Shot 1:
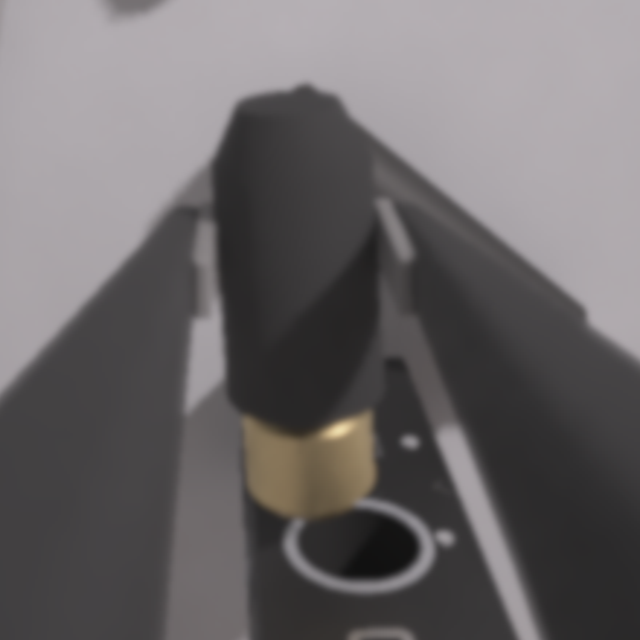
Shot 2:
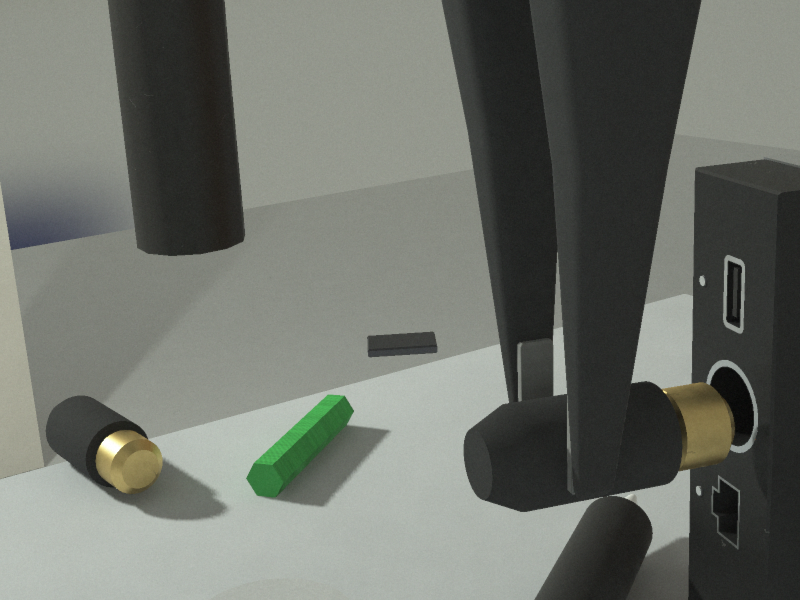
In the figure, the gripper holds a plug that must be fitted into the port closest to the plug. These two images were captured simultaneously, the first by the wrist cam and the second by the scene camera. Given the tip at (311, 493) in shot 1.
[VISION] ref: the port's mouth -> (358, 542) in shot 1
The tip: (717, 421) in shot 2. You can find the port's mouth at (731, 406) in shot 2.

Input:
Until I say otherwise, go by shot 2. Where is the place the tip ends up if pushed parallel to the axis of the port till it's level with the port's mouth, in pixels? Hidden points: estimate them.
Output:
(748, 415)
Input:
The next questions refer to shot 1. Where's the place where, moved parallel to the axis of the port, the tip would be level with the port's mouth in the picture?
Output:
(311, 544)
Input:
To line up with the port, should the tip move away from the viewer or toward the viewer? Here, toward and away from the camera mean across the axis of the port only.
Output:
Away
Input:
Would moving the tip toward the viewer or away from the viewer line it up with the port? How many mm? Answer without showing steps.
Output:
Away, 0.8 mm
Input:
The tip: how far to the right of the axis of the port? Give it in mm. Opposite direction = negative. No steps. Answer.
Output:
-5.8
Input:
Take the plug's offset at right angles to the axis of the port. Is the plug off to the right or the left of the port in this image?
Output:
The left
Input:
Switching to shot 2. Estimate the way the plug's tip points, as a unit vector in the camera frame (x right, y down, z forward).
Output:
[0.94, -0.12, 0.32]
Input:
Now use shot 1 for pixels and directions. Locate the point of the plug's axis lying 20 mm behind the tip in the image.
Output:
(302, 338)
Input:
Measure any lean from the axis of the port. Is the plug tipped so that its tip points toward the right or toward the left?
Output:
Its tip points toward the right.
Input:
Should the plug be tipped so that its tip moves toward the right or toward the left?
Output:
Its tip should move toward the left.
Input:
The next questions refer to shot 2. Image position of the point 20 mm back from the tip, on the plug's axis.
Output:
(624, 437)
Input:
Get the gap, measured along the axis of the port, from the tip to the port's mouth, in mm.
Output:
6.7 mm
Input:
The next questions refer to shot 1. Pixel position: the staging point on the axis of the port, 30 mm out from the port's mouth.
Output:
(356, 307)
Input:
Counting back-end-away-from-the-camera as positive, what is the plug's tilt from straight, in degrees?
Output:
-2 degrees
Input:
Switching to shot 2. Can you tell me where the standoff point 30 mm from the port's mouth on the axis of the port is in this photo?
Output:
(591, 431)
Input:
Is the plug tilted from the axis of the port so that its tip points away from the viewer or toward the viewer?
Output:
Away
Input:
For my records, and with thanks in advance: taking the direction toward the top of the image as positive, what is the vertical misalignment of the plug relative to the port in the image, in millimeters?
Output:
-2.4 mm
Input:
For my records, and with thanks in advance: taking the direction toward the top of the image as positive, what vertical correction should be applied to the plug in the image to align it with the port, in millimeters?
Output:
+2.4 mm
